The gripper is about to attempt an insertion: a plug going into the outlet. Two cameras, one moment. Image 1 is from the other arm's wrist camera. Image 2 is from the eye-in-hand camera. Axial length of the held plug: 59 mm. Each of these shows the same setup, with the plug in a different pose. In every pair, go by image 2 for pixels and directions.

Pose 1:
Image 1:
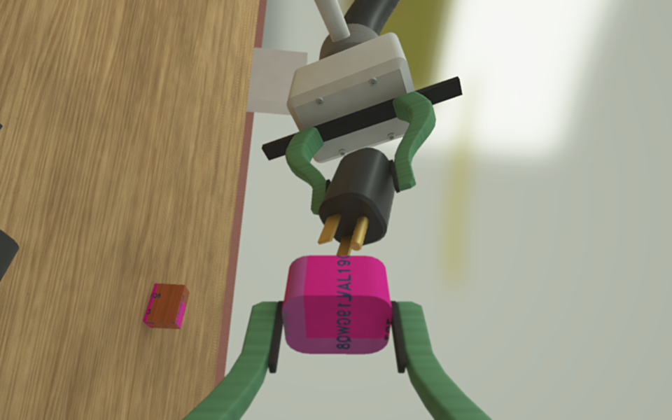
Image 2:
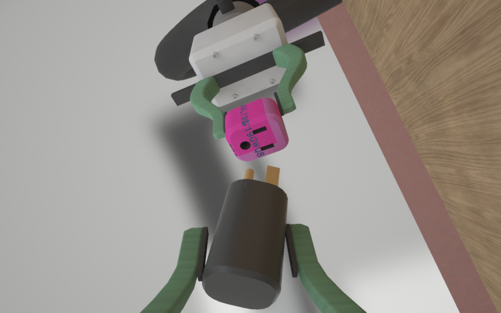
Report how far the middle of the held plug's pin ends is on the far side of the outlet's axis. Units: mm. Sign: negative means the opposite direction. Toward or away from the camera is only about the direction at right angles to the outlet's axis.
4.6
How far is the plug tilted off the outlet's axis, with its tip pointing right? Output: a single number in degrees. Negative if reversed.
14

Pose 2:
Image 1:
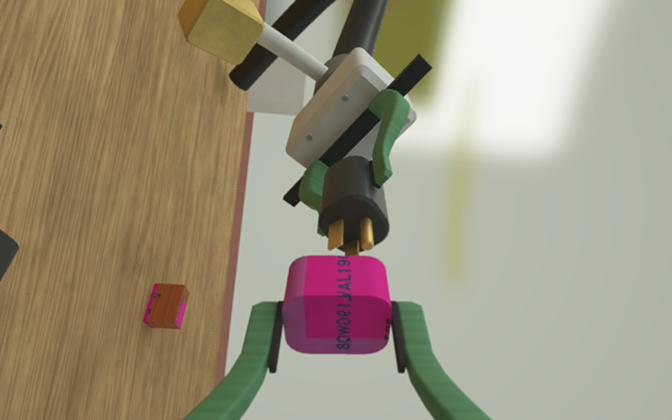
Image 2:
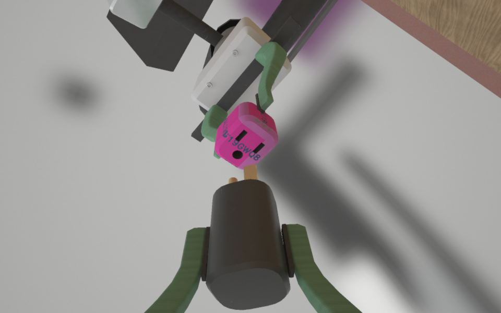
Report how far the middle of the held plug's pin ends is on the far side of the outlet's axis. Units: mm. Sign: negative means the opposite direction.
6.1
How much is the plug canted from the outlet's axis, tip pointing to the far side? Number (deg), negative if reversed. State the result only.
-2
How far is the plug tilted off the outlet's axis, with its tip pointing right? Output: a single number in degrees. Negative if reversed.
-1

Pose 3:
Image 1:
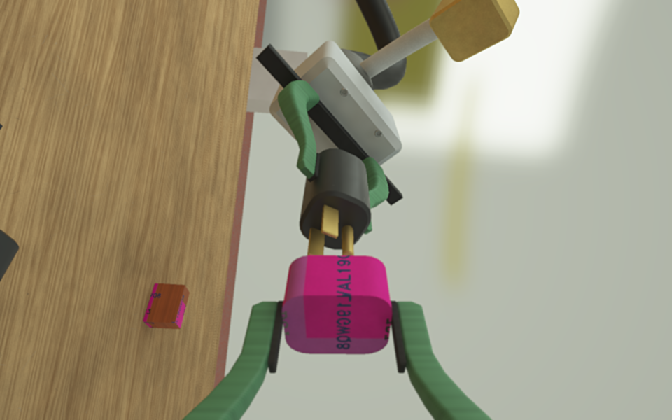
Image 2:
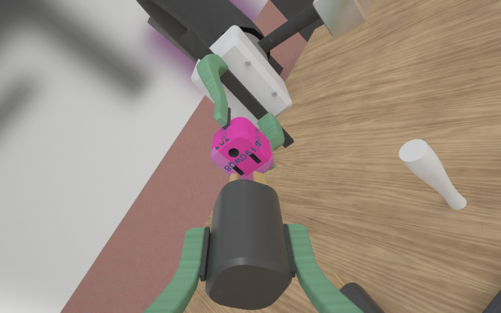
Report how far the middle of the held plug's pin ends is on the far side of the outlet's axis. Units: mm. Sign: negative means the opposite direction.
2.2
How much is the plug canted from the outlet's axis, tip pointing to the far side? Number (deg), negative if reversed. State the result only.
0
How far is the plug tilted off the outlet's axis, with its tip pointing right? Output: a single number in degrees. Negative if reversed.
0

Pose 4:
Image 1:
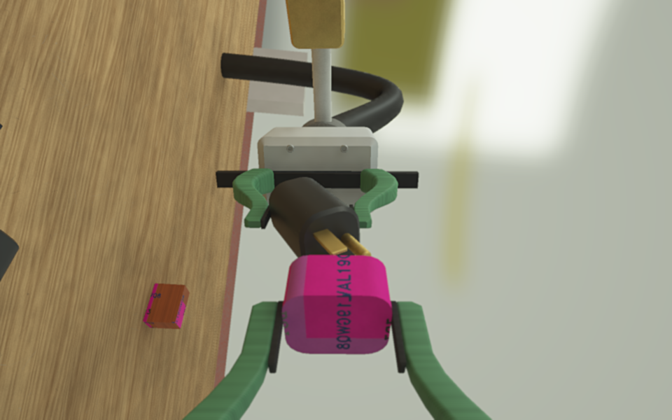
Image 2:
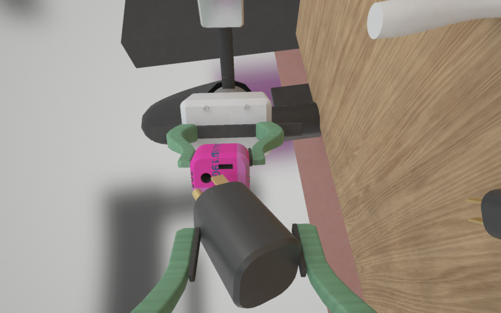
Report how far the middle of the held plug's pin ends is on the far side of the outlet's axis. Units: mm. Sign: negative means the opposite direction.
2.6
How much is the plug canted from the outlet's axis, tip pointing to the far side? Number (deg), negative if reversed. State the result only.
-2
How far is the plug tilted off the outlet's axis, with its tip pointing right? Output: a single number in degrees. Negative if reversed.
-29

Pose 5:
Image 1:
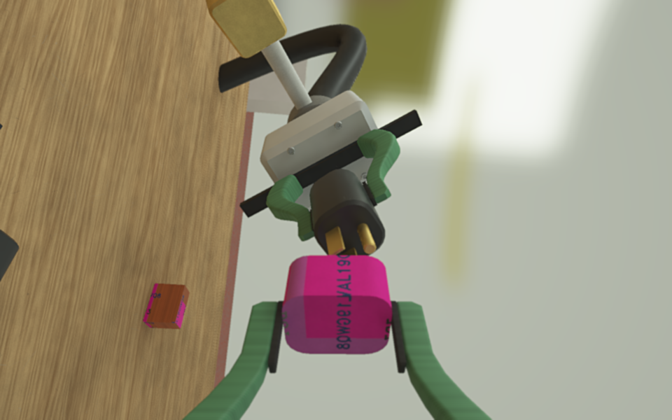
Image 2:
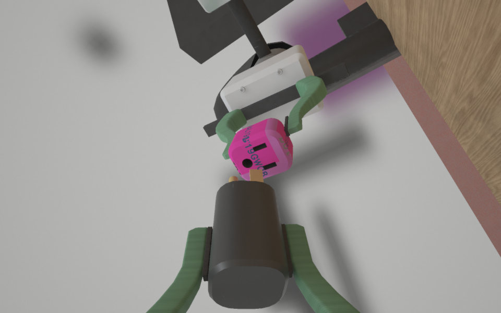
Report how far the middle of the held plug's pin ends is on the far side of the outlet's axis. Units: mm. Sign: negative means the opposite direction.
5.0
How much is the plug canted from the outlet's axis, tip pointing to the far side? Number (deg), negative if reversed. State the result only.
-3
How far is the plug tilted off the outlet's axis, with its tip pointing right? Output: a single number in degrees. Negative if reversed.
-12

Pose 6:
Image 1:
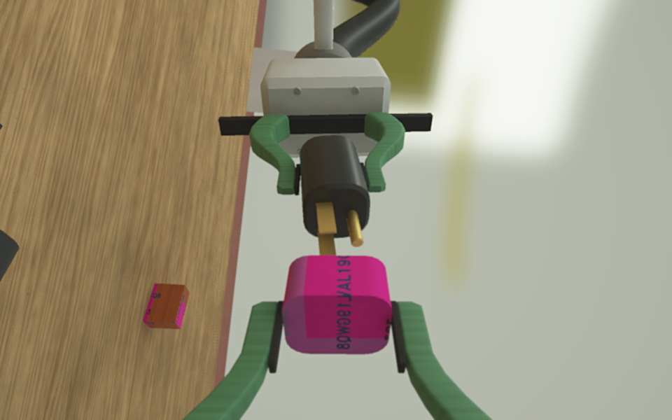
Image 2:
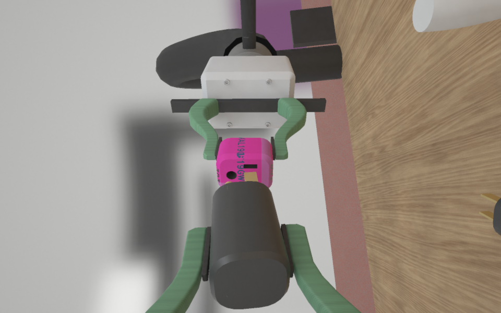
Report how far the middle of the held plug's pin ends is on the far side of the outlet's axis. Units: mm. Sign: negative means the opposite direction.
-4.9
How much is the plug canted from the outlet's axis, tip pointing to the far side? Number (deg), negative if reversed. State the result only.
5
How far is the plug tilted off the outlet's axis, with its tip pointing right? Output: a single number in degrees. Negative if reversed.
-6
